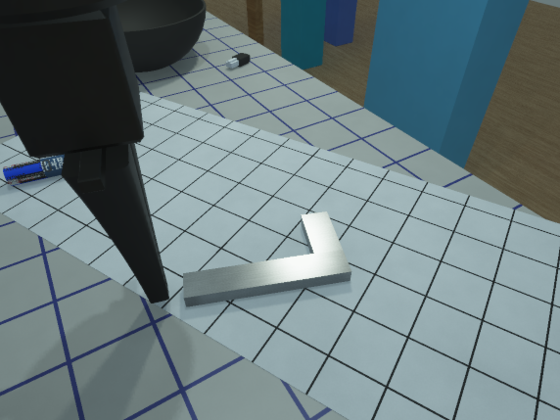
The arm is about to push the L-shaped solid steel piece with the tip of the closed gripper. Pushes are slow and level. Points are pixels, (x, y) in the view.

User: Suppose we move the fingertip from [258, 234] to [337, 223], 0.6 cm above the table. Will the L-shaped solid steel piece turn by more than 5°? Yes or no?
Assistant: Yes
